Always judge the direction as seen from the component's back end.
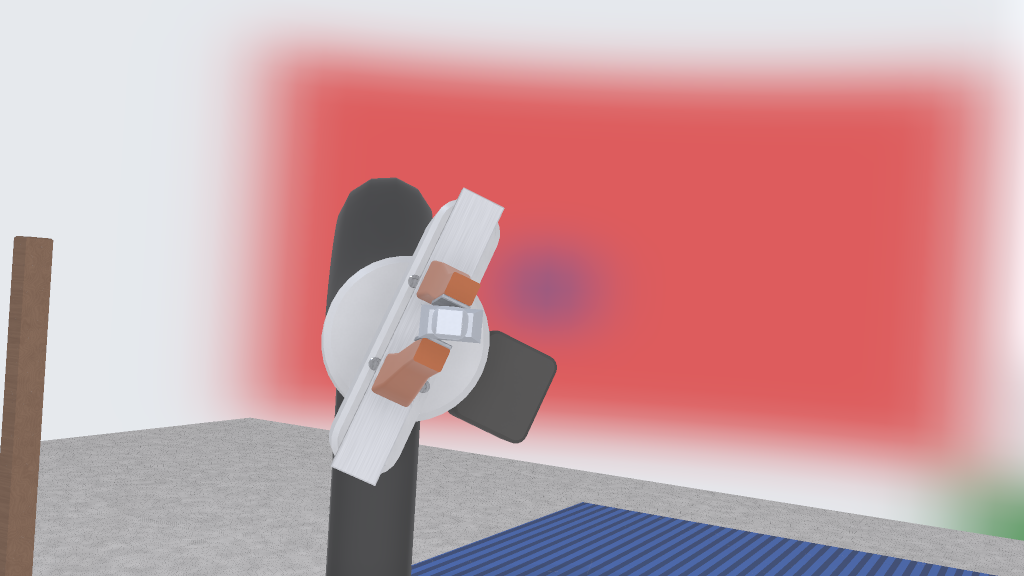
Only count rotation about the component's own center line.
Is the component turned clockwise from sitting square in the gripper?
yes

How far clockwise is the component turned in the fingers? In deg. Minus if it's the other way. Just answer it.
20
